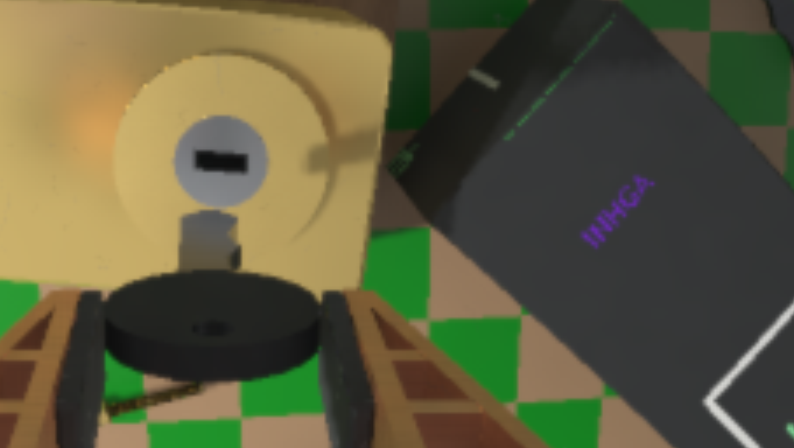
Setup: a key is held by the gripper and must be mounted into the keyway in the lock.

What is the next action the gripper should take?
Turn the key 5 degrees clockwise, as seen from its rear end. Shift the key 1.7 mm to the right and 4.9 mm toward the top of the picture. Then push it straight in.
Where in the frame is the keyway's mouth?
(221, 161)
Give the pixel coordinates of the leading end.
(210, 220)
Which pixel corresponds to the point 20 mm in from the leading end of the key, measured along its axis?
(211, 268)
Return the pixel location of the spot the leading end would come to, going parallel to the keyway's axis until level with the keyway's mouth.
(209, 195)
